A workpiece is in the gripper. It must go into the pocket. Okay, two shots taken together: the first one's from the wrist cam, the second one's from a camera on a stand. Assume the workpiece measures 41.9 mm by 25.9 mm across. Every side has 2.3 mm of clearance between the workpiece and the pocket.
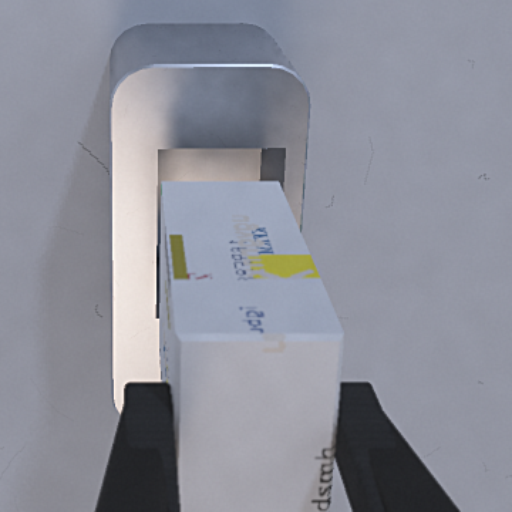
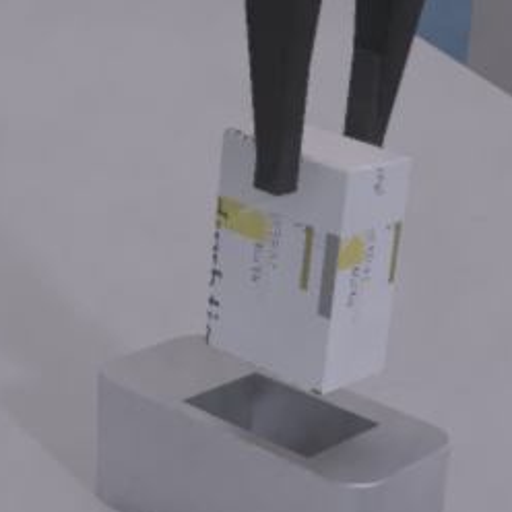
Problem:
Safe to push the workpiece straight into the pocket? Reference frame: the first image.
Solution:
Not yet. Move the workpiece 2.1 mm to the right. Then slide it straight in.
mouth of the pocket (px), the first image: (218,236)
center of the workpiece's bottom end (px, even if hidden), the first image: (216,265)
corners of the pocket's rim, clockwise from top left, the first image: (157,149), (286,148), (275,317), (155,318)
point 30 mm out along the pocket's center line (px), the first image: (235,303)
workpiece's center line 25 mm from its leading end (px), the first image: (229,325)
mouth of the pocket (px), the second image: (280,412)
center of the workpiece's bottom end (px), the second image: (293,359)
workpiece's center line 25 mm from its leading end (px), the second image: (302,273)
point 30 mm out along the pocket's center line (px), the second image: (288,311)
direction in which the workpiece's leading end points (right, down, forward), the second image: [-0.13, 0.93, 0.34]
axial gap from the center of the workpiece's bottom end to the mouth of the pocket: 15.7 mm
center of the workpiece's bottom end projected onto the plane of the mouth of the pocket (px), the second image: (289,411)
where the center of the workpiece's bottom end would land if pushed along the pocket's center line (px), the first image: (209,232)
